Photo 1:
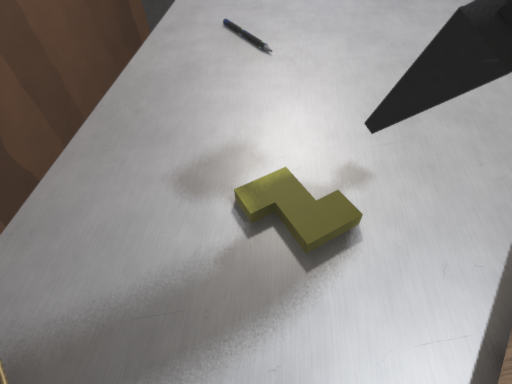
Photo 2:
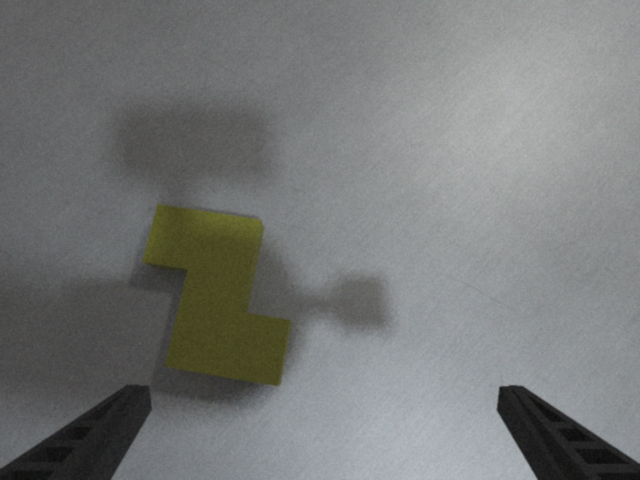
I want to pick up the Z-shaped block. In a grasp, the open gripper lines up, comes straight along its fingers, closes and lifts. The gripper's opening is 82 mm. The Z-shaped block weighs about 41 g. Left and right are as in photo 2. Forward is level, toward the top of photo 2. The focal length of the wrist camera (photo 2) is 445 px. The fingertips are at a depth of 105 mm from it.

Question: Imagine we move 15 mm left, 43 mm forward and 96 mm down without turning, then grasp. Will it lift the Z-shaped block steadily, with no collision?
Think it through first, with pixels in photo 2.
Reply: Open fingertips: (205, 282) and (379, 282)
Their height above the table: 10 mm
Way in: a finger hits the Z-shaped block at (197, 292).
Answer: No.

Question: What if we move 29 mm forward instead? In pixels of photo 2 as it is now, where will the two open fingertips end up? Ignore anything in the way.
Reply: (162, 278) and (485, 278)

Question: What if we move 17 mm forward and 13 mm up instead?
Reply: (135, 320) and (512, 320)
